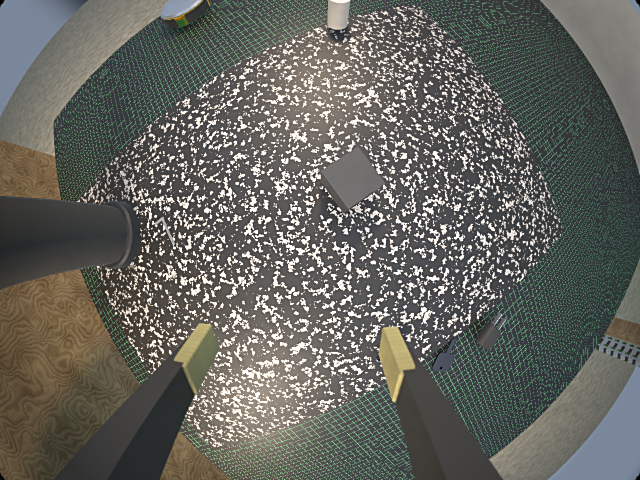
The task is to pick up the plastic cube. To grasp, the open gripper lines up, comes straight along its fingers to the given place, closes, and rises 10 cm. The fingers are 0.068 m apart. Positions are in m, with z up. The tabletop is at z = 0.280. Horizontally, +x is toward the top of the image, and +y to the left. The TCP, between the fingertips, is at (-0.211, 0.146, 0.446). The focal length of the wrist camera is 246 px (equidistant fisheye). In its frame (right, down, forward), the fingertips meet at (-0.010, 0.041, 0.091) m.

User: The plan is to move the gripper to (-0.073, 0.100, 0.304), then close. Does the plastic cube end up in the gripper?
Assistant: No

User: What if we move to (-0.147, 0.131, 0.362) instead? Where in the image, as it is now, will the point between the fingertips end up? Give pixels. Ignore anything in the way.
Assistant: (326, 206)

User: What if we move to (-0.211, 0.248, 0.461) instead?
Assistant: (88, 324)
